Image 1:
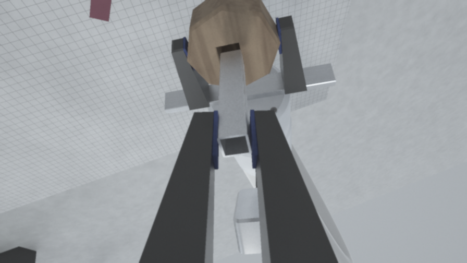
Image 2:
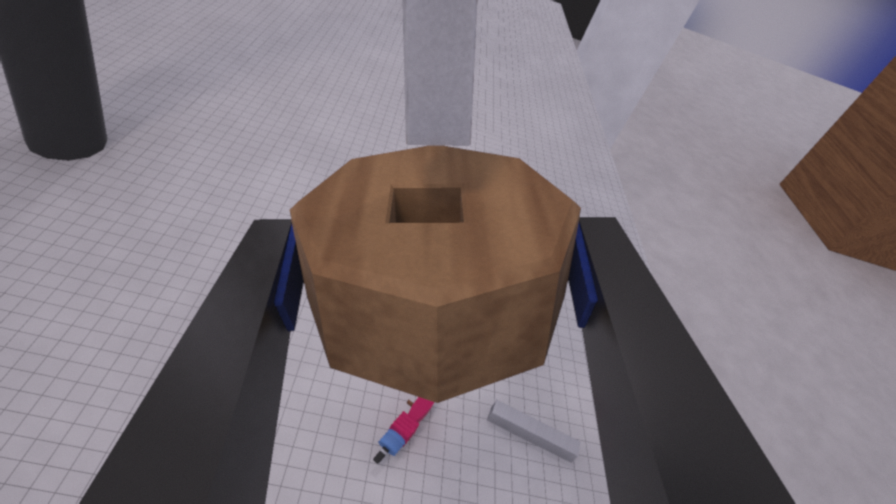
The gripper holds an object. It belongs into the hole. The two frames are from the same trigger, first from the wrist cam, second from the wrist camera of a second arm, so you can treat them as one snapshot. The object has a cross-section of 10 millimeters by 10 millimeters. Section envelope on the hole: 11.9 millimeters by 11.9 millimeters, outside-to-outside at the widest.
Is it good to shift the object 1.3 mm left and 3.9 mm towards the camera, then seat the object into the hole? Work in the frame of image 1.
Not yet. That move goes the wrong way. Swing the object's back end 4° away from the camera, pivoting on its leading end. Move the object 1.3 mm left and 3.9 mm away from the camera. Then slide it straight in.
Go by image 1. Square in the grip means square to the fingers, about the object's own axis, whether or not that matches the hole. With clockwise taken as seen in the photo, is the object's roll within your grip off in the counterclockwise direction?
Yes
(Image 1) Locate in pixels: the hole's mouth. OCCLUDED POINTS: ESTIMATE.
(229, 55)
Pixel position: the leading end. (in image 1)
(232, 60)
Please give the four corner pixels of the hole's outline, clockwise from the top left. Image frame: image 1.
(215, 47), (239, 43), (243, 62), (221, 66)
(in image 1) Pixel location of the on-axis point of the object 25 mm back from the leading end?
(233, 92)
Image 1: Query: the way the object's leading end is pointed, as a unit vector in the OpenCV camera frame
[-0.02, -0.70, 0.72]
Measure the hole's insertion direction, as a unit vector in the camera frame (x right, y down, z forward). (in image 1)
[-0.02, -0.75, 0.66]
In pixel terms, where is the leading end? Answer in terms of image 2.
(438, 134)
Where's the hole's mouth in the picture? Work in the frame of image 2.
(426, 202)
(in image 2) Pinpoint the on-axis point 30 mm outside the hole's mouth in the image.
(423, 5)
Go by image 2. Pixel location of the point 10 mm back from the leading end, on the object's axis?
(439, 70)
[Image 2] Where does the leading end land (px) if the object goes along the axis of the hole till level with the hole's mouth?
(438, 191)
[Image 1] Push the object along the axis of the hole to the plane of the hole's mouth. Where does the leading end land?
(232, 48)
